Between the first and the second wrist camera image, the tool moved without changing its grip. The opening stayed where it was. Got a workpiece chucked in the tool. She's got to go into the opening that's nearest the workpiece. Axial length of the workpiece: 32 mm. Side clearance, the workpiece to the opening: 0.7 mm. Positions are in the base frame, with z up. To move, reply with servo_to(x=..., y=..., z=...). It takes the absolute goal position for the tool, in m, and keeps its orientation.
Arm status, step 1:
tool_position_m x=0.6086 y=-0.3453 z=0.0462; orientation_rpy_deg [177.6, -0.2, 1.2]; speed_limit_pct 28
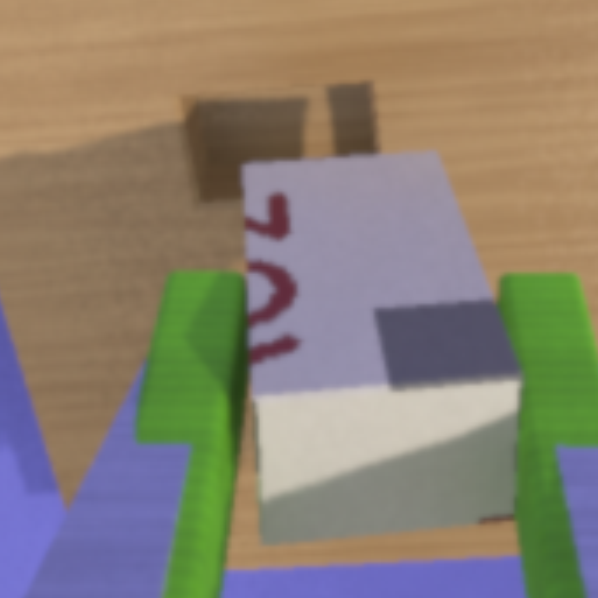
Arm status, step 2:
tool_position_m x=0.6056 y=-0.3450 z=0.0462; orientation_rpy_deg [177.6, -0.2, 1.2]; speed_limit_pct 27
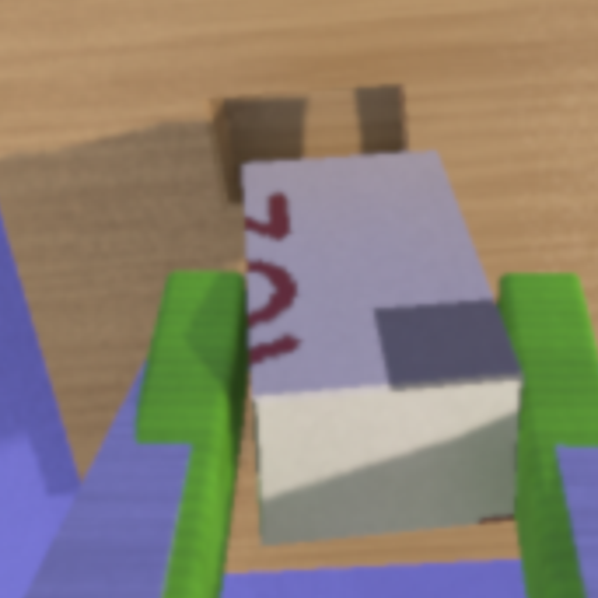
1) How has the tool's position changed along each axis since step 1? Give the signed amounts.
x=-0.0030 y=0.0003 z=0.0000

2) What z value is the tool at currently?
0.0462

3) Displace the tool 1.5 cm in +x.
servo_to(x=0.6206, y=-0.3450, z=0.0462)

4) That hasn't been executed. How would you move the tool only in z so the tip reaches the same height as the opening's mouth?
servo_to(x=0.6056, y=-0.3450, z=0.0341)
